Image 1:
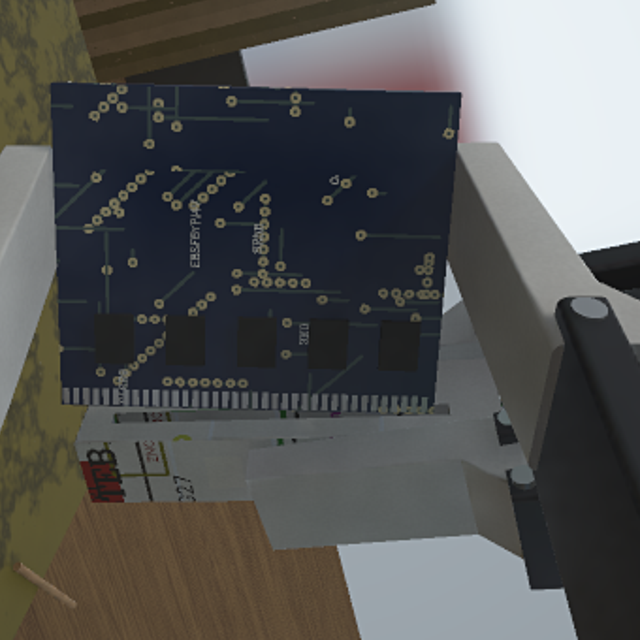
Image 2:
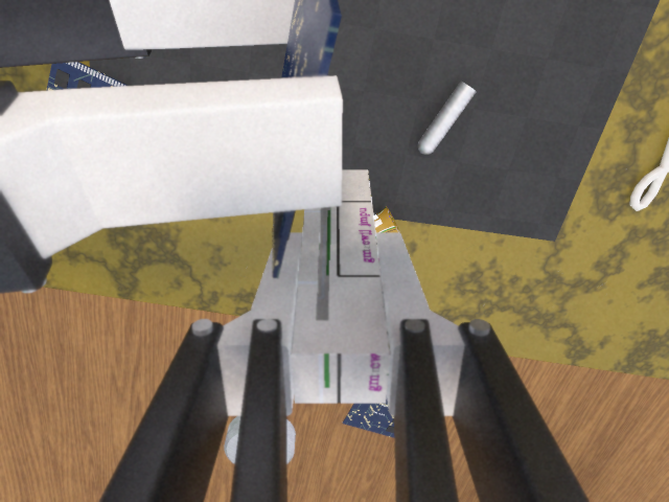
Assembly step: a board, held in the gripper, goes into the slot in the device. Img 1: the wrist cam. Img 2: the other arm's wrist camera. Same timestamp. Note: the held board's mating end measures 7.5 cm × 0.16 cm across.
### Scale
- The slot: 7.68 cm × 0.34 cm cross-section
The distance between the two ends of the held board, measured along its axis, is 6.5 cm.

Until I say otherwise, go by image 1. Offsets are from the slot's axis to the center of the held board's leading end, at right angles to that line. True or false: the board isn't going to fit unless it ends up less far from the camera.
False

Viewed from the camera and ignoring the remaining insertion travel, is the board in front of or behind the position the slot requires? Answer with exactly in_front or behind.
in_front

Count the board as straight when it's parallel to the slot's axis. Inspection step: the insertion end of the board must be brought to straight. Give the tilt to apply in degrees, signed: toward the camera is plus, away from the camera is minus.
-12°

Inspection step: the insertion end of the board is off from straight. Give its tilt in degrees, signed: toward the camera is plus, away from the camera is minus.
12°

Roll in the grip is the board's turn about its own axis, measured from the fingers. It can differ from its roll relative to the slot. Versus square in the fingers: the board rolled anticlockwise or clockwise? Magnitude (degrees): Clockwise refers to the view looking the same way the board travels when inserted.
1° clockwise

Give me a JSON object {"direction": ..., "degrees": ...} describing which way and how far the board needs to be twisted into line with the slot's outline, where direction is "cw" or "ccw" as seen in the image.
{"direction": "cw", "degrees": 6}

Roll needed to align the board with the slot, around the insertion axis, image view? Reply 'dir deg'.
cw 6

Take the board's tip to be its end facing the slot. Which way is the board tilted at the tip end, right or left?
Left

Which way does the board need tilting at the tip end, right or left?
Right
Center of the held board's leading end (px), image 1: (247, 408)
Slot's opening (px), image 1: (276, 413)
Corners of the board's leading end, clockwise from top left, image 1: (71, 401), (423, 410), (425, 414), (69, 405)
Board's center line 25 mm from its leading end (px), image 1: (250, 292)
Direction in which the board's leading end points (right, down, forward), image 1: [-0.02, 0.97, 0.26]
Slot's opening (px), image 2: (324, 235)
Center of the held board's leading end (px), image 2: (275, 187)
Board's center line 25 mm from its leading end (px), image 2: (289, 116)
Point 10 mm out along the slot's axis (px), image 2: (324, 209)
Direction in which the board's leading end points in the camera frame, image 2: [-0.24, 0.69, 0.68]
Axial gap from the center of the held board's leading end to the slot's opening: 15.9 mm
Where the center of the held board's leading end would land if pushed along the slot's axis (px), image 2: (279, 229)
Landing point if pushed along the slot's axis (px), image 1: (256, 464)

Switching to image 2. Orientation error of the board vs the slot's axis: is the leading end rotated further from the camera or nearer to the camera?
Further
